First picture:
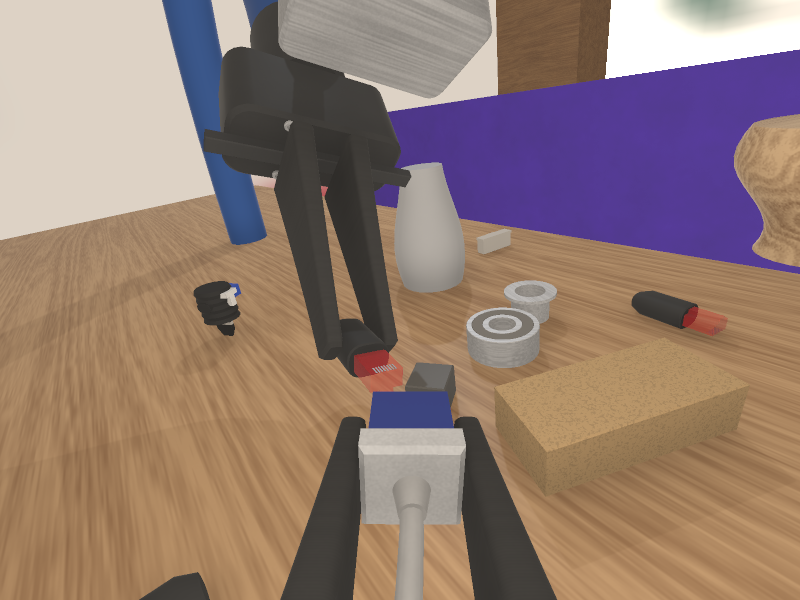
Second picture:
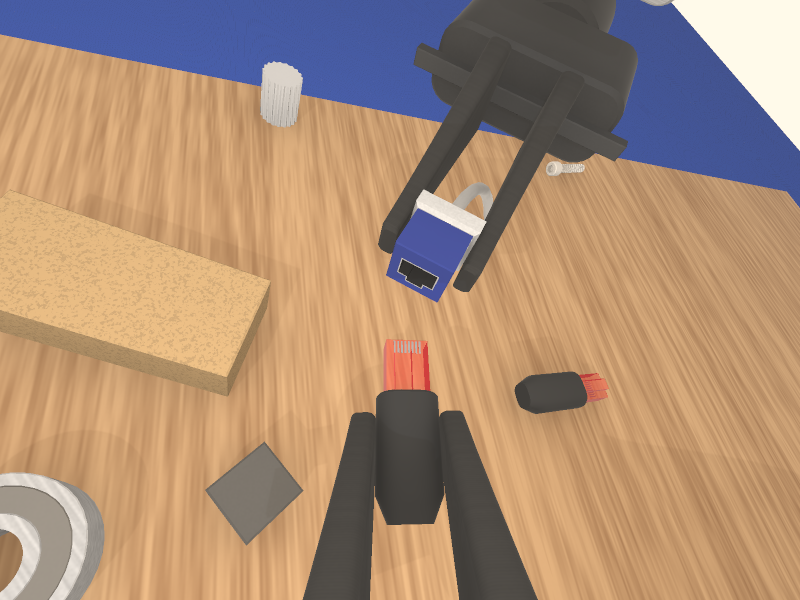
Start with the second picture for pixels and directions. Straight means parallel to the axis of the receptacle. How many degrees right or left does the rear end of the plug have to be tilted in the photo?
27.6° left.

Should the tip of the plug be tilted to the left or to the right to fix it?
The tip should be tilted to the right.

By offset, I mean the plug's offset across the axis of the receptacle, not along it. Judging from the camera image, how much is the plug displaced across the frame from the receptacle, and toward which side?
7.0 mm toward the right

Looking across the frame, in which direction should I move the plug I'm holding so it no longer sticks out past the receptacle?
To the left.

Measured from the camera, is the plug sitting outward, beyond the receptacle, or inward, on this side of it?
Outward

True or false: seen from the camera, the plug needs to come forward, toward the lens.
True

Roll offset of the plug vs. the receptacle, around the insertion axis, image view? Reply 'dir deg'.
ccw 2.5
